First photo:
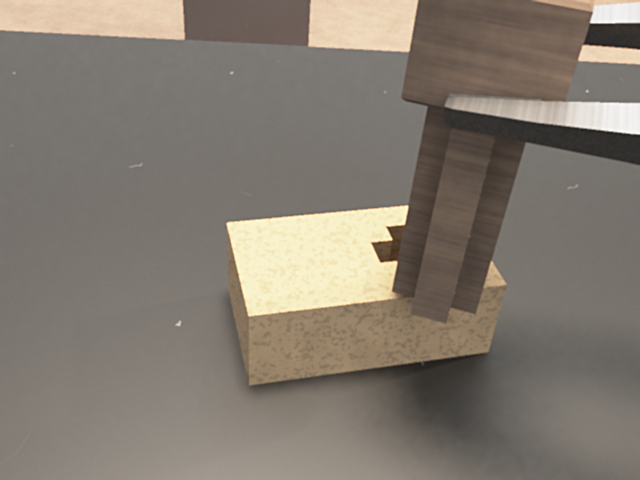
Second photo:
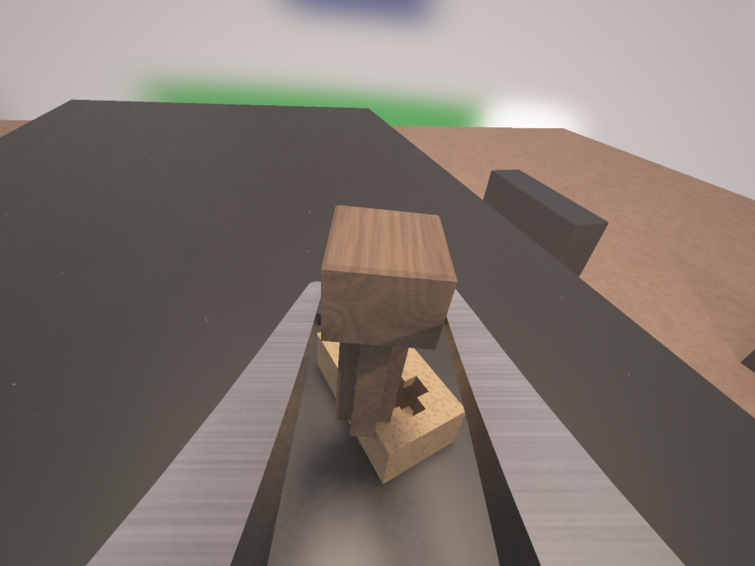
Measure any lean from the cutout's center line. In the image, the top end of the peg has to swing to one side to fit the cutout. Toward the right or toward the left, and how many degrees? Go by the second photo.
Toward the left, 1.7°
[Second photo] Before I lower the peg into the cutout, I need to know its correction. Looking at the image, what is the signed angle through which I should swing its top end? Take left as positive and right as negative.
1.7°
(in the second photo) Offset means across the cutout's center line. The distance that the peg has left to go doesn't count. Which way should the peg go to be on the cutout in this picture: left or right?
right
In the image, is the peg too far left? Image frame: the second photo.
Yes
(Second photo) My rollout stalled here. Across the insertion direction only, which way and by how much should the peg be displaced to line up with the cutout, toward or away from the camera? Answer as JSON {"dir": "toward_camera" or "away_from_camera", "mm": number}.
{"dir": "away_from_camera", "mm": 12.1}
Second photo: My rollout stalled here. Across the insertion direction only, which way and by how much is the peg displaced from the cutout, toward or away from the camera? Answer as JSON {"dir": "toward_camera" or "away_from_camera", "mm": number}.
{"dir": "toward_camera", "mm": 12.1}
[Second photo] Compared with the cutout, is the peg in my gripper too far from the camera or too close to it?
It's too close to the camera.
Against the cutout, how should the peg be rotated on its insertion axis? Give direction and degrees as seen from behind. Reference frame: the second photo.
Anticlockwise 30.8°
